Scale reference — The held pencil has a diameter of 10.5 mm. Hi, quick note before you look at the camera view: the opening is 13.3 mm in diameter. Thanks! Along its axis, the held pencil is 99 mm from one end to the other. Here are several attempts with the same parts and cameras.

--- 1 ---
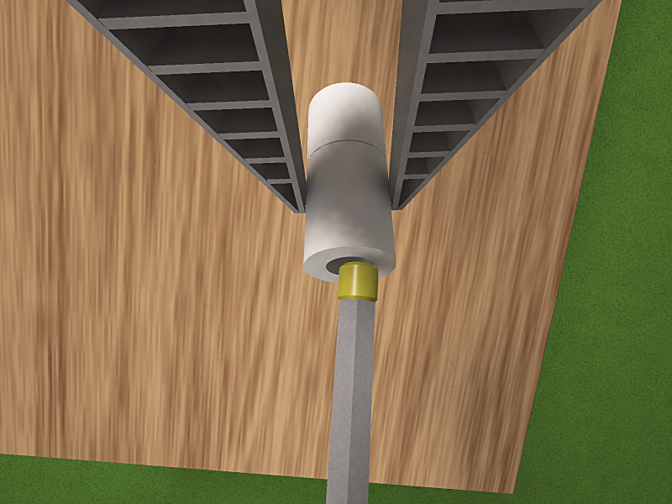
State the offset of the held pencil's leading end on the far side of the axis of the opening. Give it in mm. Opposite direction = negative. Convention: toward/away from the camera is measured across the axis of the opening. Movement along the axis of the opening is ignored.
-2
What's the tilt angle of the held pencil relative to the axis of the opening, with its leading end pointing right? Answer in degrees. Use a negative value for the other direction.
+5
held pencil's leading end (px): (359, 266)
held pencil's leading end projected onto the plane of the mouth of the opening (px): (358, 262)
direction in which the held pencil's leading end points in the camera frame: [0.07, -0.95, 0.30]
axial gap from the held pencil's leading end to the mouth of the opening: 1 mm

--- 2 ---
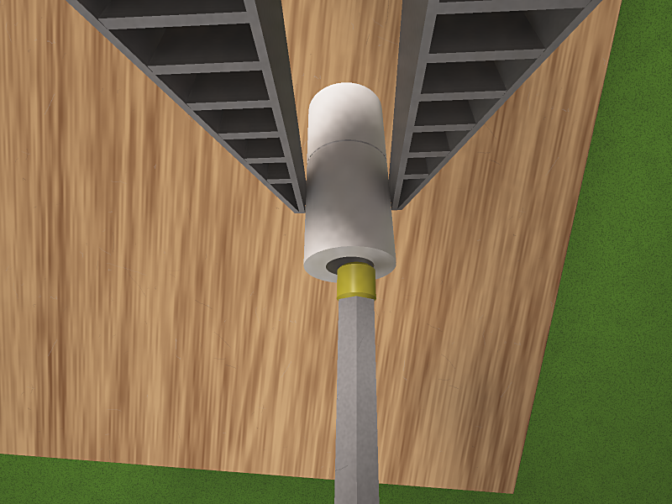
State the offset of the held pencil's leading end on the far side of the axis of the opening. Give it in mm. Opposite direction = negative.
0
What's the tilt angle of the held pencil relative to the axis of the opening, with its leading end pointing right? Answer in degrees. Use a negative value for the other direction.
+2
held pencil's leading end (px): (356, 268)
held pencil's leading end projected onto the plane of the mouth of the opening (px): (356, 267)
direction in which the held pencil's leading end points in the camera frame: [0.02, -0.89, 0.45]
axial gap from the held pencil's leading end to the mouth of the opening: 0 mm

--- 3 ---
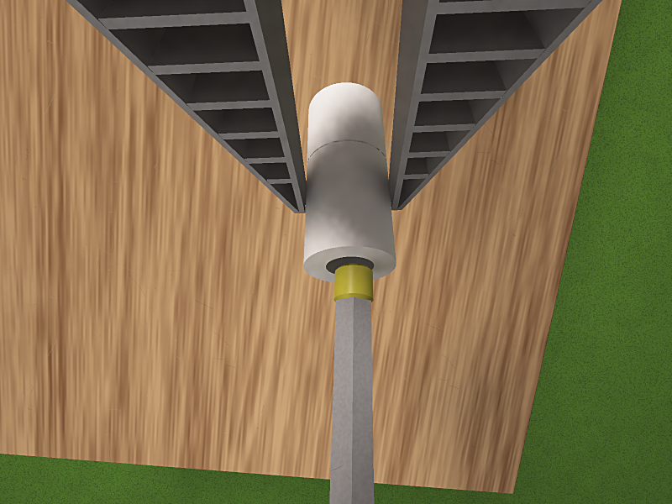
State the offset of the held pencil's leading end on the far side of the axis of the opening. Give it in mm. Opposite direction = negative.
+1
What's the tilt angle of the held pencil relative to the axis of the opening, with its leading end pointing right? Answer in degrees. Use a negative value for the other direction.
+2
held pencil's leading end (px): (353, 269)
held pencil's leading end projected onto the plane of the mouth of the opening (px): (353, 268)
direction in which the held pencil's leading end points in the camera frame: [0.03, -0.89, 0.46]
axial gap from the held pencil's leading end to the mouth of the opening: 0 mm

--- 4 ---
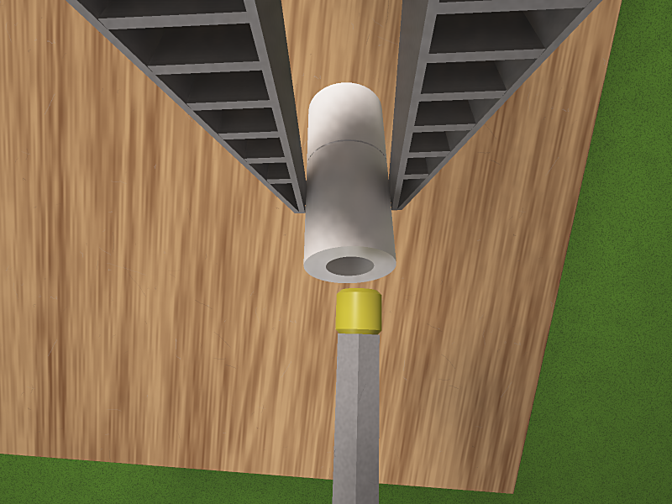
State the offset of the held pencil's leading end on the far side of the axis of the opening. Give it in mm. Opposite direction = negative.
-12
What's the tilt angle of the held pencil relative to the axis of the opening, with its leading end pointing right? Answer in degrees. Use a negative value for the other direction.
+3
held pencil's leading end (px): (359, 290)
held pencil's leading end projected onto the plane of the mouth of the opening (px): (357, 247)
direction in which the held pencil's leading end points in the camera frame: [0.03, -0.97, 0.26]
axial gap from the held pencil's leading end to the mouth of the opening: 11 mm

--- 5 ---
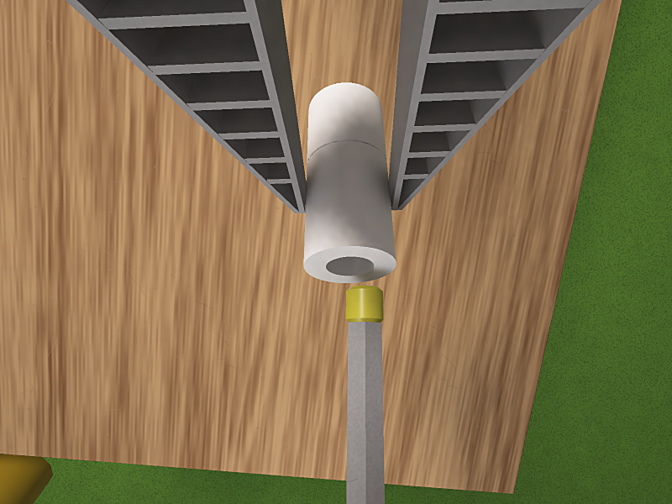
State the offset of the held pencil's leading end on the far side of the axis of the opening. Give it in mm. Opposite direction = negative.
+6
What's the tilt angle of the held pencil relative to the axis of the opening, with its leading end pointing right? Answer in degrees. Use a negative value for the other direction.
+2
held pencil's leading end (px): (364, 288)
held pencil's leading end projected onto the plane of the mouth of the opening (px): (363, 274)
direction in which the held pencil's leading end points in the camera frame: [0.02, -0.96, 0.29]
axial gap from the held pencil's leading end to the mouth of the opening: 4 mm

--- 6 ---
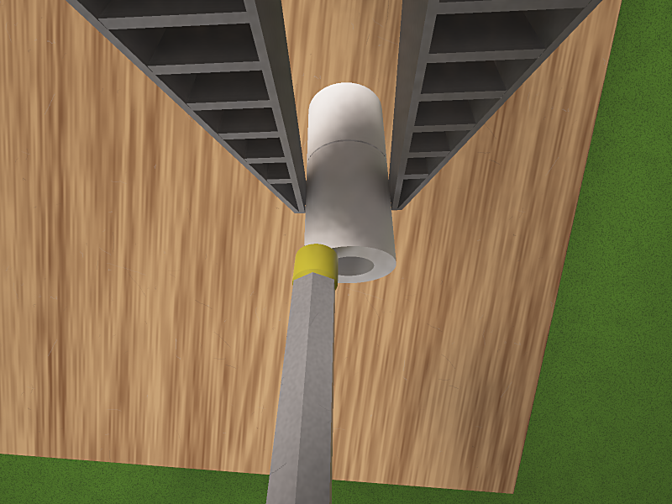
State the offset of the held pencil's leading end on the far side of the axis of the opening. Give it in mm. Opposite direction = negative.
-10
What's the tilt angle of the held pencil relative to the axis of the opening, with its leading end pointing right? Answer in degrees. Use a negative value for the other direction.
+1
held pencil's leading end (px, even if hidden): (317, 255)
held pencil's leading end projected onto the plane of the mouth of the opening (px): (317, 250)
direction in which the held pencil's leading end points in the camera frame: [0.00, -0.70, 0.71]
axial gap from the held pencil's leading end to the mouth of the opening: 1 mm

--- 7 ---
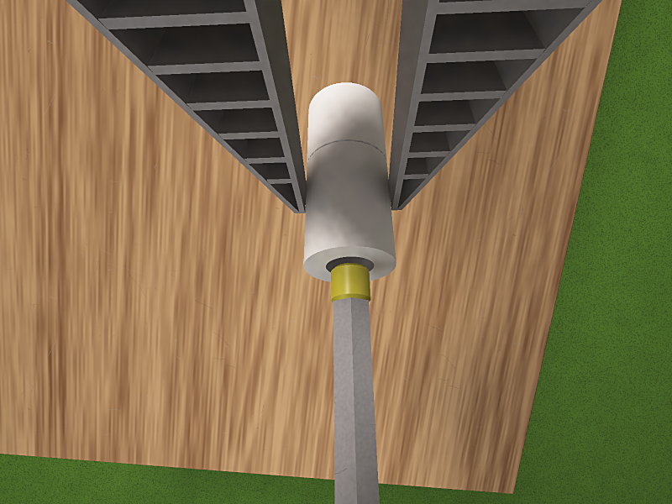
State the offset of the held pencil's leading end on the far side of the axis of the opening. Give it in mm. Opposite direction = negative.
0
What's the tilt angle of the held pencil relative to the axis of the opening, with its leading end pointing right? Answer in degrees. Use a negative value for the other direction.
0
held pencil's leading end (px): (349, 269)
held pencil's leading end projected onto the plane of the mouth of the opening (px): (349, 266)
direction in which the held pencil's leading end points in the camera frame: [-0.02, -0.89, 0.45]
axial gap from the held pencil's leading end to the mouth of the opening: 1 mm

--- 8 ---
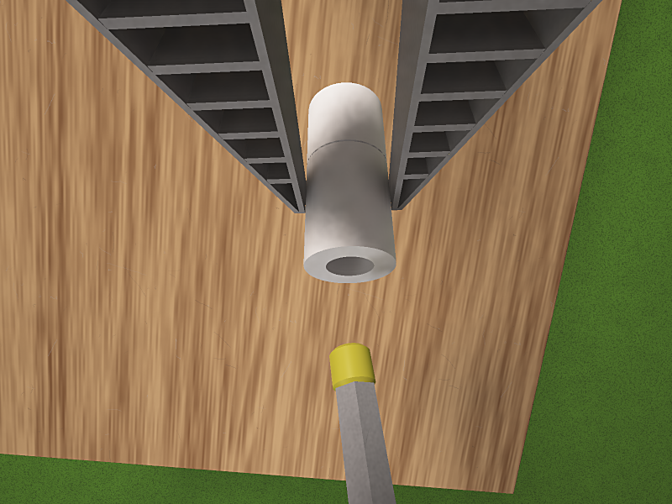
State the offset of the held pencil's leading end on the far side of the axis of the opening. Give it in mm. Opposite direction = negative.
+3
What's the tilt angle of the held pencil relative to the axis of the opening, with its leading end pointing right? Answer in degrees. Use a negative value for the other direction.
-7
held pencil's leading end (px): (349, 350)
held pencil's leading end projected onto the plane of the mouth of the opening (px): (347, 271)
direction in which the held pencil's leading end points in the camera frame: [-0.12, -0.75, 0.64]
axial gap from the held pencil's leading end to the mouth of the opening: 22 mm
